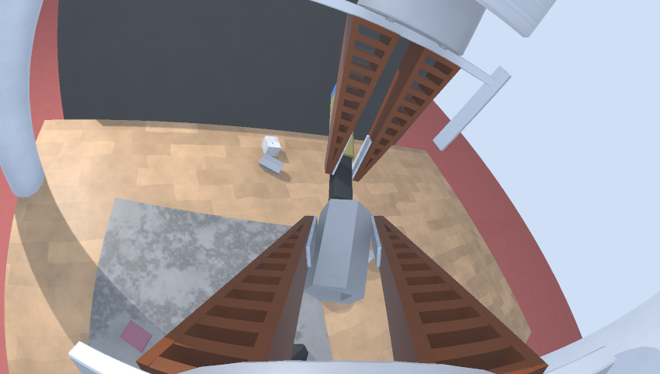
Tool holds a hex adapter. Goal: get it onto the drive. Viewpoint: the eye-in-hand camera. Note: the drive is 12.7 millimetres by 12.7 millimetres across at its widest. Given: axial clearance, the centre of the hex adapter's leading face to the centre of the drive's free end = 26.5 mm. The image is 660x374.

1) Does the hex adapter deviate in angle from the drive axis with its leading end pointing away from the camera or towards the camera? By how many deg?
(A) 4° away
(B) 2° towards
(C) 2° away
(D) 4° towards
A
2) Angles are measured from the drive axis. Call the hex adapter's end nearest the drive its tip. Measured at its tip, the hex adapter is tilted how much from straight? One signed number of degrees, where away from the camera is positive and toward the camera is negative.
+4°
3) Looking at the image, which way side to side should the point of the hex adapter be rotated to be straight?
Left
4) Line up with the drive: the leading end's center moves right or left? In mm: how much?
4 mm left
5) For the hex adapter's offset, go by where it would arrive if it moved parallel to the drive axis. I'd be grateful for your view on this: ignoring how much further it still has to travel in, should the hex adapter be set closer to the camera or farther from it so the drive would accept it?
farther
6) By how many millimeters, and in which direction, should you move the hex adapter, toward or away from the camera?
32 mm away from the camera
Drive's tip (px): [340, 202]
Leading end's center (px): [346, 213]
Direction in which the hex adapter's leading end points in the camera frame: [0.16, -0.77, 0.62]
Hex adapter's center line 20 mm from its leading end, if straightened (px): [346, 249]
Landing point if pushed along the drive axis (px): [346, 172]
